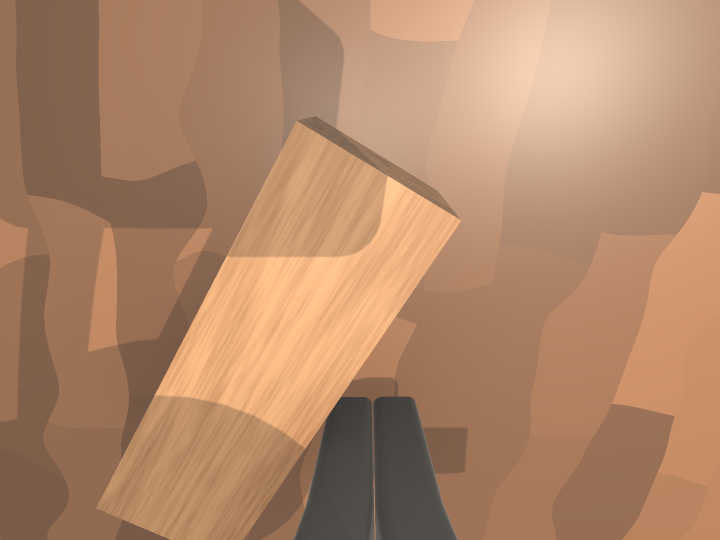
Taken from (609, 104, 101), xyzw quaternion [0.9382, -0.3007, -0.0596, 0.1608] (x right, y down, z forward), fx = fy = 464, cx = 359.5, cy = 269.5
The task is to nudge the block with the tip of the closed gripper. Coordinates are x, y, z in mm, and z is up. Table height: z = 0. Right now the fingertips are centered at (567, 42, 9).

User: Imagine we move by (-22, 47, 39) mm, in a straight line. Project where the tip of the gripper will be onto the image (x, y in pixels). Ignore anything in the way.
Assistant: (64, 473)

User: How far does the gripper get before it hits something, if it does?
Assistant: About 4 mm
